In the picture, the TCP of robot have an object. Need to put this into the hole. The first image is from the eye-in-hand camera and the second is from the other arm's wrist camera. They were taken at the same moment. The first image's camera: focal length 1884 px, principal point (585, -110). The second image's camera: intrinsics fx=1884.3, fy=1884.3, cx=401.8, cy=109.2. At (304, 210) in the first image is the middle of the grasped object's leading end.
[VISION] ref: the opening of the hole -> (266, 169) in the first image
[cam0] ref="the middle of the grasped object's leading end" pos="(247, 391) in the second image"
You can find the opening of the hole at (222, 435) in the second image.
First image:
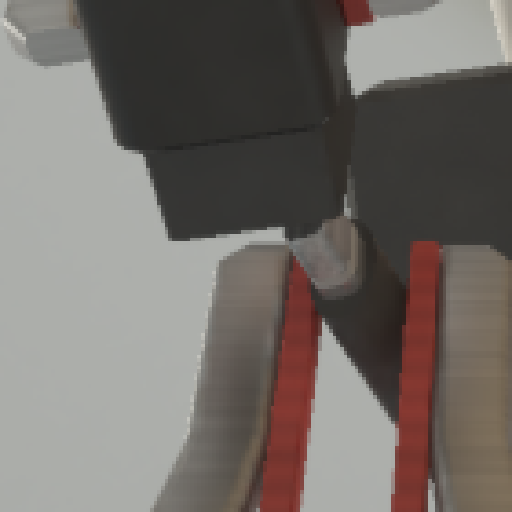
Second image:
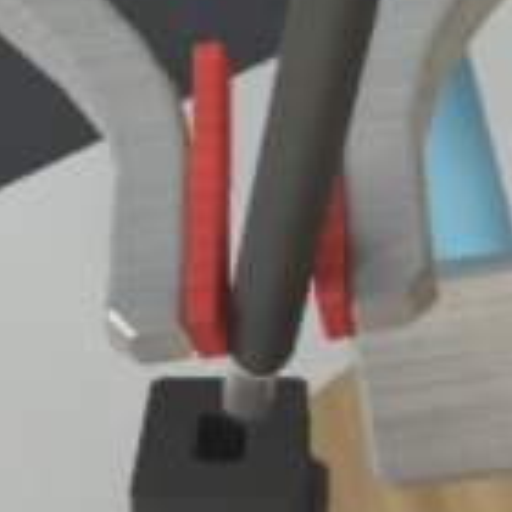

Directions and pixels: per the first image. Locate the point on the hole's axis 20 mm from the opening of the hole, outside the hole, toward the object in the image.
(321, 374)

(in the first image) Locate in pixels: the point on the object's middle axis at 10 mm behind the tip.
(357, 291)

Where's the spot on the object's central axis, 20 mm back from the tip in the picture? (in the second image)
(290, 196)

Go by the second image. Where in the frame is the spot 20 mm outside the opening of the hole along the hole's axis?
(210, 212)

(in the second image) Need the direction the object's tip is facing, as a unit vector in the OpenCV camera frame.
[-0.20, 0.77, 0.61]

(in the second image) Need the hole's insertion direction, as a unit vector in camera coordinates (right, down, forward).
[0.00, 0.88, 0.47]

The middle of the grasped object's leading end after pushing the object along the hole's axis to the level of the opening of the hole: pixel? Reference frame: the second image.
(249, 434)

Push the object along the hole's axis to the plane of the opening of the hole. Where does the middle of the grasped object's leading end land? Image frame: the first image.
(293, 165)

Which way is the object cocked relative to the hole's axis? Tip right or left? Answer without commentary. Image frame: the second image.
left

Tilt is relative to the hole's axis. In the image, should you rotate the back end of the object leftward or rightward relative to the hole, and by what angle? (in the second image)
Leftward, 10°

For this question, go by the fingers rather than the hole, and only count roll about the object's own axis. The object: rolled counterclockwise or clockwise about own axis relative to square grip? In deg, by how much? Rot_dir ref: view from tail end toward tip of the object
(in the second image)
4 degrees clockwise

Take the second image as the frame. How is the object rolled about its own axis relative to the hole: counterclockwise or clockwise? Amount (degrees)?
1 degree counterclockwise

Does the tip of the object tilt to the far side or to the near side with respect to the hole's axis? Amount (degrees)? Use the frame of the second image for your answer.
12 degrees to the far side
